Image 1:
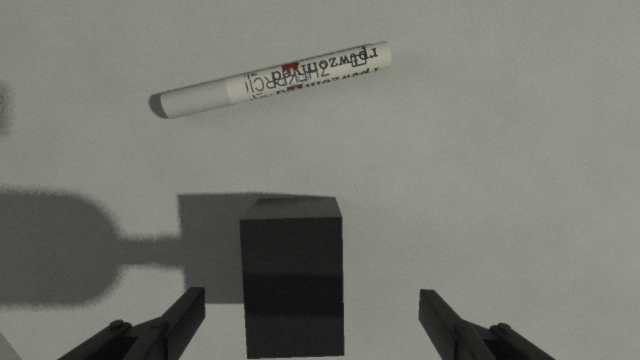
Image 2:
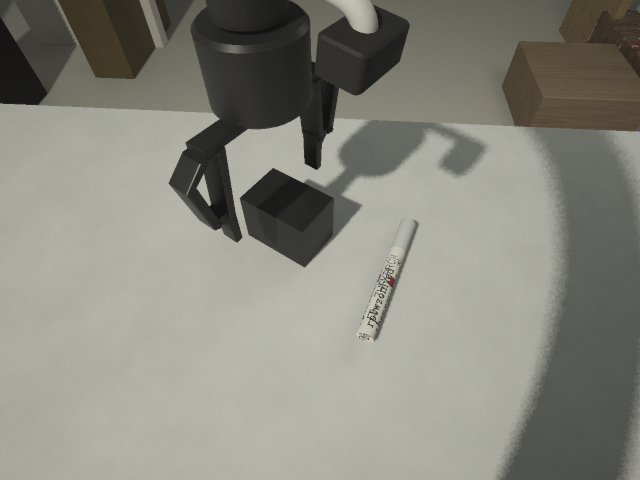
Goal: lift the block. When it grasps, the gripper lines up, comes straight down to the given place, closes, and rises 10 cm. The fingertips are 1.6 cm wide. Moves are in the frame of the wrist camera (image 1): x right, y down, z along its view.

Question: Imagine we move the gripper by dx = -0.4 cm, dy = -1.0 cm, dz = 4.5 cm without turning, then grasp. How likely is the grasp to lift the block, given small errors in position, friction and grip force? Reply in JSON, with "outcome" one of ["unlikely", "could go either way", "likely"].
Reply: {"outcome": "likely"}
